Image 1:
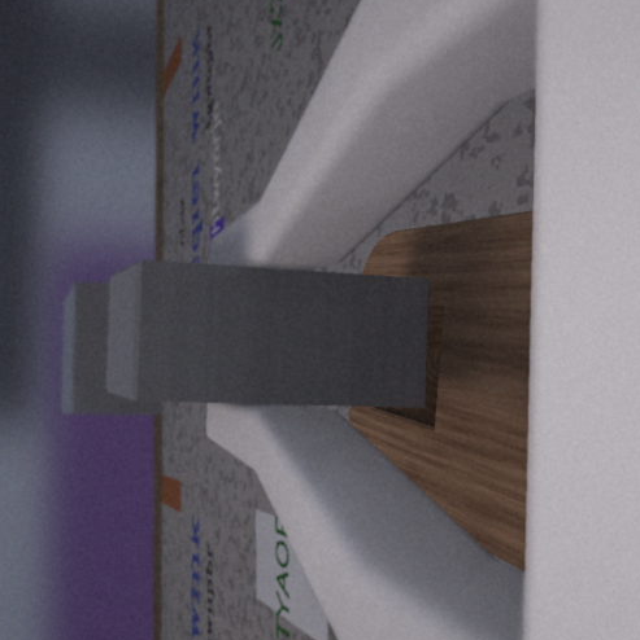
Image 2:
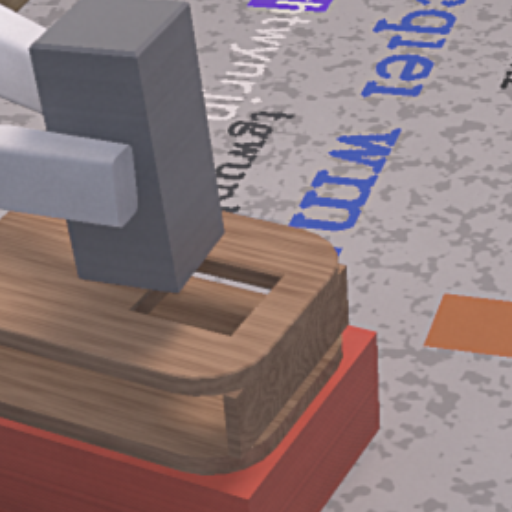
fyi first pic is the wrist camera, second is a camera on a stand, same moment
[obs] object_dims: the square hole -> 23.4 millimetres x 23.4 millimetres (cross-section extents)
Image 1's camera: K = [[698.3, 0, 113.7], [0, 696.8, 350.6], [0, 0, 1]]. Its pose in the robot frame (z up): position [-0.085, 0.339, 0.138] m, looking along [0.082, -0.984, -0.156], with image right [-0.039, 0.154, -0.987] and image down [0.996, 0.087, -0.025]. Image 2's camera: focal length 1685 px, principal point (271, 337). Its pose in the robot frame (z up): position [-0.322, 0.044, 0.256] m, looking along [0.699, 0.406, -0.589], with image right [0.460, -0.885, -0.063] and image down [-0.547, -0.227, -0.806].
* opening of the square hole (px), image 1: (403, 362)
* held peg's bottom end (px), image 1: (392, 343)
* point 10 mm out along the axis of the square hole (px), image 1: (359, 361)
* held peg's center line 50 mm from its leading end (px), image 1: (143, 332)
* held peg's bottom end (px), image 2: (153, 258)
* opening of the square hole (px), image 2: (208, 292)
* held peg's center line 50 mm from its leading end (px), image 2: (113, 42)
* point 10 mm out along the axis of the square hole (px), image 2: (204, 252)
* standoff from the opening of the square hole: 8.8 mm
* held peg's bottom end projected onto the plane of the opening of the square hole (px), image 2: (157, 293)
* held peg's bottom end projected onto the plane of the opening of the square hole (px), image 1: (433, 344)
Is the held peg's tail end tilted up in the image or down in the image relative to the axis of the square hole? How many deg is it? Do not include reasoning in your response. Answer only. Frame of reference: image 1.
up, 1°
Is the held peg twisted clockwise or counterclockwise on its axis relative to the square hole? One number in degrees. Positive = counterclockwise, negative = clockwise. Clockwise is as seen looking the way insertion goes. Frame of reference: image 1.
5
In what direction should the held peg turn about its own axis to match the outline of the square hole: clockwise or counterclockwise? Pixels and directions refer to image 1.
clockwise
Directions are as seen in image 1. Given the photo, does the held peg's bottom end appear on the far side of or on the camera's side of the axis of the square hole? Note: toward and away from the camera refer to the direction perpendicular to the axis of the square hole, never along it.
camera's side
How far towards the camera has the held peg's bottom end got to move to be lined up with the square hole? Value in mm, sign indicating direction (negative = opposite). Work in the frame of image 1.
-10.2
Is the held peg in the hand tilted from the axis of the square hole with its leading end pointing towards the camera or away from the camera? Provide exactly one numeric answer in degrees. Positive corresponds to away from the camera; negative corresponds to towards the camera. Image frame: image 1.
3
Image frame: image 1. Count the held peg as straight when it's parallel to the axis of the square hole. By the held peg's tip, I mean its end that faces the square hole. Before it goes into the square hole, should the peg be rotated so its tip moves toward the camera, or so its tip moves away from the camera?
It should be rotated so its tip moves toward the camera.
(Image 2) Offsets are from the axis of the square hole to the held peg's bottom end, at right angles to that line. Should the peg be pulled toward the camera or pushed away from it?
pulled
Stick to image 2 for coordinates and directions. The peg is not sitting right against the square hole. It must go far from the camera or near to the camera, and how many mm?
Near to the camera, by 1.7 mm.
